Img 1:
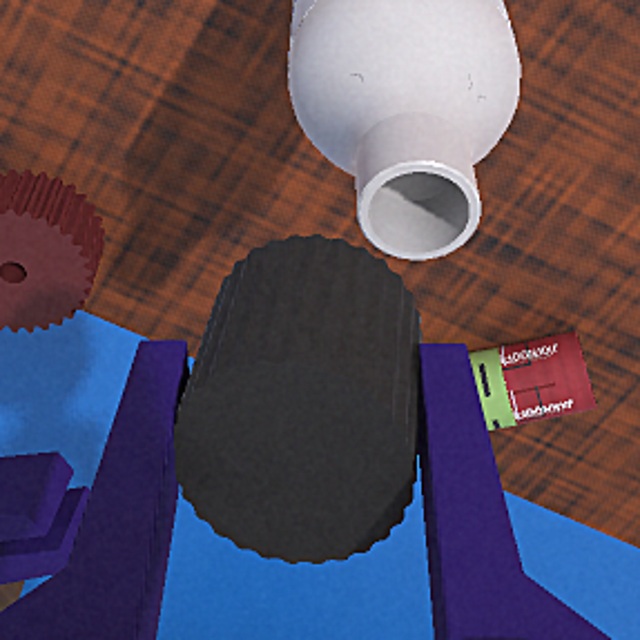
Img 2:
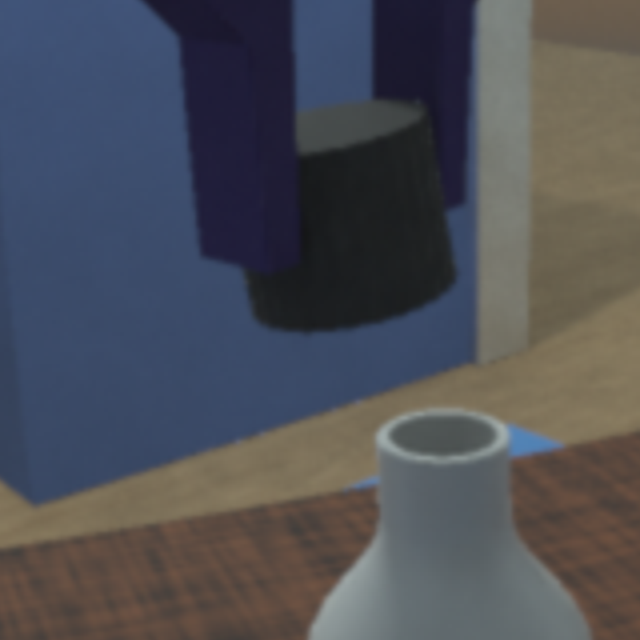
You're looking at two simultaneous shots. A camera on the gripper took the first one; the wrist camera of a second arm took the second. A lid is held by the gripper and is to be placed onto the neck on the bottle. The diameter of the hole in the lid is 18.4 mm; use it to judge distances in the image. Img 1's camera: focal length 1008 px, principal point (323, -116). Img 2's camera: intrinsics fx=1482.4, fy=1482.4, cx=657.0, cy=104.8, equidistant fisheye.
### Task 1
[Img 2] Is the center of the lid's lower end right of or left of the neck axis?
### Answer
Left
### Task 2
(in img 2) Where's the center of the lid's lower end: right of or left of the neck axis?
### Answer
Left
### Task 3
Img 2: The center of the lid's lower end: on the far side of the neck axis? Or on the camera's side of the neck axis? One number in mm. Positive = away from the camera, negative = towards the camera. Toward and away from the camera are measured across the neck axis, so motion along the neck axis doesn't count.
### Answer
-9.1
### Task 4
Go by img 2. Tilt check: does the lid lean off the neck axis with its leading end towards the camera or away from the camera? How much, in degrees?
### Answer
Away, 1 degree
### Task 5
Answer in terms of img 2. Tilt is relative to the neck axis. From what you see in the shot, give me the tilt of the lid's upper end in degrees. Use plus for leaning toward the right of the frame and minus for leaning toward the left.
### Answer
-10°
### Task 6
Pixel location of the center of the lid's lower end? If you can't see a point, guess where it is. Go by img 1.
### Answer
(317, 325)
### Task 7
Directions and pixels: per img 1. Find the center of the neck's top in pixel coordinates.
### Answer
(418, 213)
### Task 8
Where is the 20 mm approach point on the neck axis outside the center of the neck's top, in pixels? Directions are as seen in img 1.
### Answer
(431, 329)
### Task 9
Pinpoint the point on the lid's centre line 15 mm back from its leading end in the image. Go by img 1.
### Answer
(298, 427)
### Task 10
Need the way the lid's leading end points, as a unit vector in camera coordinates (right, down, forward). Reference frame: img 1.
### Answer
[0.12, -0.26, 0.96]
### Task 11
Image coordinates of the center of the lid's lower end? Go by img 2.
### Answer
(354, 293)
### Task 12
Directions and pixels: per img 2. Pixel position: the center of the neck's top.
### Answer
(443, 434)
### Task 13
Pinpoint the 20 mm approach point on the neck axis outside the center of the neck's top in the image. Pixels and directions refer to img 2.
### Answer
(440, 283)
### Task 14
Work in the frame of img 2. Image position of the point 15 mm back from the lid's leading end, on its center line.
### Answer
(329, 168)
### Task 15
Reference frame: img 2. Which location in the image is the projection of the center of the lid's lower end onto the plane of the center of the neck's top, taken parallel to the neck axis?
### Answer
(361, 466)
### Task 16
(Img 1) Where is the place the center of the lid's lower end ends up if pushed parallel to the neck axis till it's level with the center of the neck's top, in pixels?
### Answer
(320, 198)
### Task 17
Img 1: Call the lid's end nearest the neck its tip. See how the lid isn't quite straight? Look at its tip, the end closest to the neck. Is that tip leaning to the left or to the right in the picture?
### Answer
Right
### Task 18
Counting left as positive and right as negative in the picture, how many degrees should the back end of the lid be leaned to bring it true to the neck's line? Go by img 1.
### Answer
-6°
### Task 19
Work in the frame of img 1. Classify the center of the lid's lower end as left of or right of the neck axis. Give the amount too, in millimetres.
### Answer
Left, 13.3 mm
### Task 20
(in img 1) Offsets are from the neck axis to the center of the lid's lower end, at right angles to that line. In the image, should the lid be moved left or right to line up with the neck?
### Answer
Right
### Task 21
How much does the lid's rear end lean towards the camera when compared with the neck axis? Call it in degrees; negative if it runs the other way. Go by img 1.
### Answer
7
